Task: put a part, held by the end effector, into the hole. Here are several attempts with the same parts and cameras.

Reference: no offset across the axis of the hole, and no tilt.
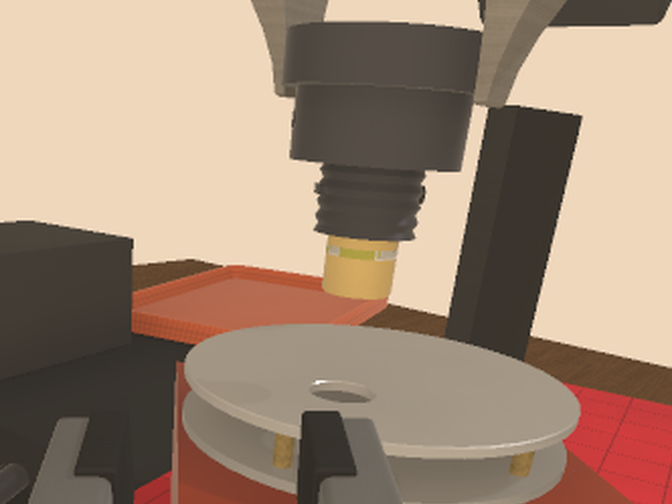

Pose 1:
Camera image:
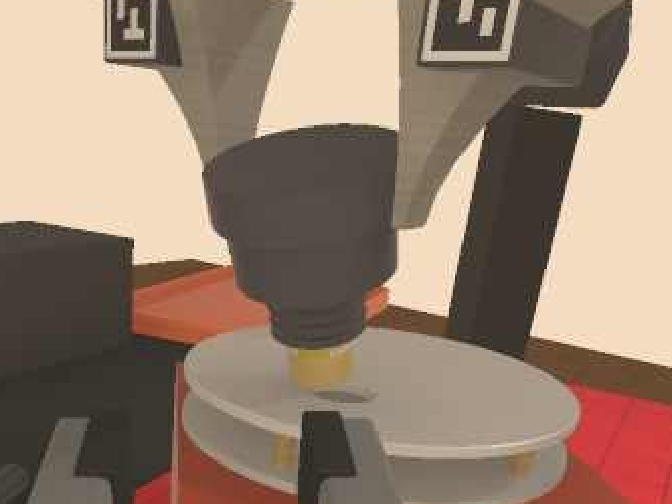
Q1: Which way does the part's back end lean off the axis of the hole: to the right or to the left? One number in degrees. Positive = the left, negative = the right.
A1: 9
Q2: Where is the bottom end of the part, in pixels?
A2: [322, 370]

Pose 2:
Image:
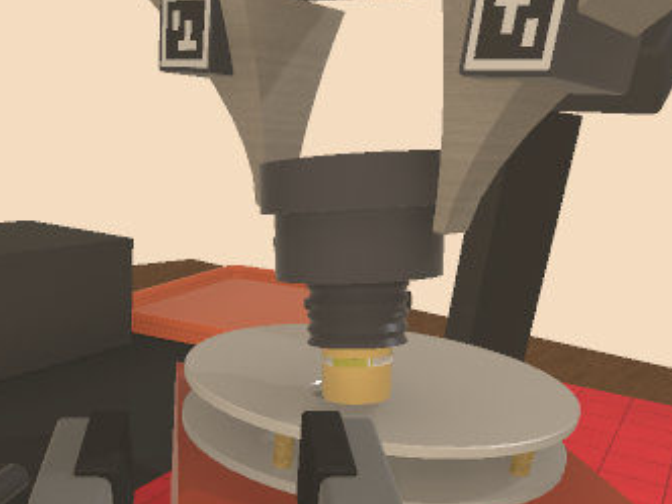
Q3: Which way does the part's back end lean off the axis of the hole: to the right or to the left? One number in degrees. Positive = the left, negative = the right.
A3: 7
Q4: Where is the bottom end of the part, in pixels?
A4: [356, 396]
